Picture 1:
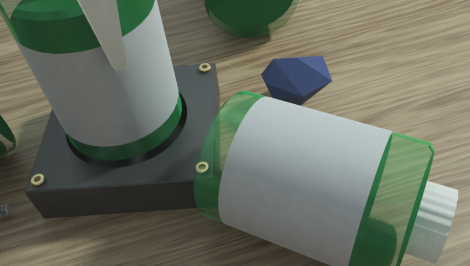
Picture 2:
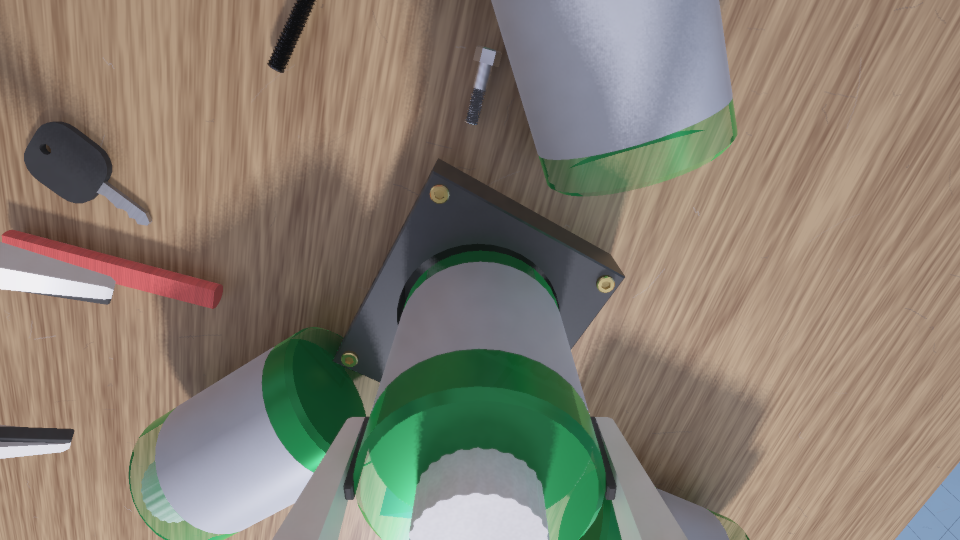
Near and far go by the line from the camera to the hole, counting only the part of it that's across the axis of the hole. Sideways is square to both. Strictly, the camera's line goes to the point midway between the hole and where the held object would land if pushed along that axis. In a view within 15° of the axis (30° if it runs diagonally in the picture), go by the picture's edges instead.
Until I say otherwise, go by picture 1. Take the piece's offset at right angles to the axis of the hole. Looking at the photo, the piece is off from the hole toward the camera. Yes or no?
No

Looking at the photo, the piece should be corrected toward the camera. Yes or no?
Yes
